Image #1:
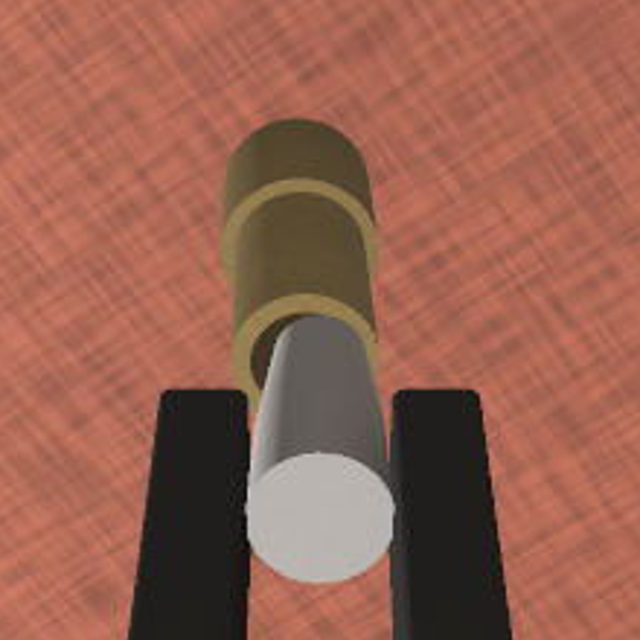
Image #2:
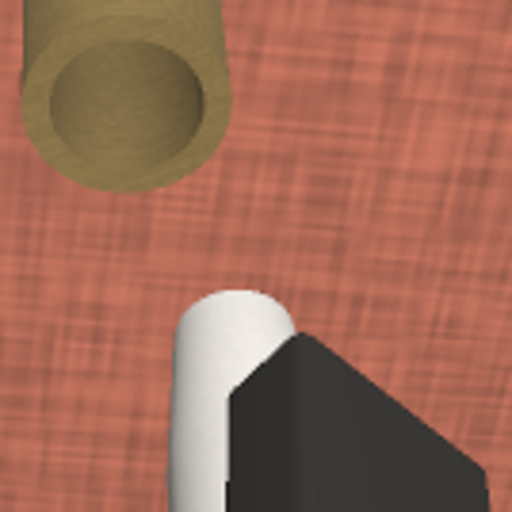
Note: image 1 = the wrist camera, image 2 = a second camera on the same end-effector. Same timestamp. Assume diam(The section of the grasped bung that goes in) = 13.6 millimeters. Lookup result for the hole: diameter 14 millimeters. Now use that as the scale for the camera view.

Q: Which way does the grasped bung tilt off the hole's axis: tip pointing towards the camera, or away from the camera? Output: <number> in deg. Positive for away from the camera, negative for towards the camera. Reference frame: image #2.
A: 1.4
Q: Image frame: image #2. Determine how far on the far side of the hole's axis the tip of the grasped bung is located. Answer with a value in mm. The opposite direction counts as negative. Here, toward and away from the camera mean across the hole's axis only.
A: 9.4
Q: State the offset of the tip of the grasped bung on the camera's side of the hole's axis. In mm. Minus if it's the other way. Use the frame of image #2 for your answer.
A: -9.4
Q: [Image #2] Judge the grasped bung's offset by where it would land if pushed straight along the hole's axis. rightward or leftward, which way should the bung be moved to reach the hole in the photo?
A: leftward
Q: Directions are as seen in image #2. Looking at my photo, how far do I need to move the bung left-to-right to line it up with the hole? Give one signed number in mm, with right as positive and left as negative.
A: -7.7 mm
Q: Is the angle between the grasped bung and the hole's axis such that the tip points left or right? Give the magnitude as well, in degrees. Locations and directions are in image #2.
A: 1.0 degrees left
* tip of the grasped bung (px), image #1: x=320, y=356
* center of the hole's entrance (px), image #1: x=305, y=362
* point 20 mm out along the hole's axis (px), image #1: x=309, y=437
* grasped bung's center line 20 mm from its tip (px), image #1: x=320, y=442
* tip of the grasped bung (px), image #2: x=234, y=339
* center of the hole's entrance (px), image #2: x=127, y=106
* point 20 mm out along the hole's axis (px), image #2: x=134, y=235
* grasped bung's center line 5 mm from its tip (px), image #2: x=239, y=375
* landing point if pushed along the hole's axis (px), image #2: x=218, y=185
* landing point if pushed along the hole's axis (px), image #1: x=314, y=274
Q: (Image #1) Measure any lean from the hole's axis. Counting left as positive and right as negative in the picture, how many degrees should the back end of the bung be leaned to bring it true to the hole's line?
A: -1.7°
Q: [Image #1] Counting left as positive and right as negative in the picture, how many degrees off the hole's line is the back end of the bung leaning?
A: 1.7°
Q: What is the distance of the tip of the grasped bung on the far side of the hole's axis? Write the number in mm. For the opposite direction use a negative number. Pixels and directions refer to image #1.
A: -12.0
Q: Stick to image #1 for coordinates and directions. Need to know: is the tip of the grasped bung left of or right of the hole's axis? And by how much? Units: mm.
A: 1.8 mm right
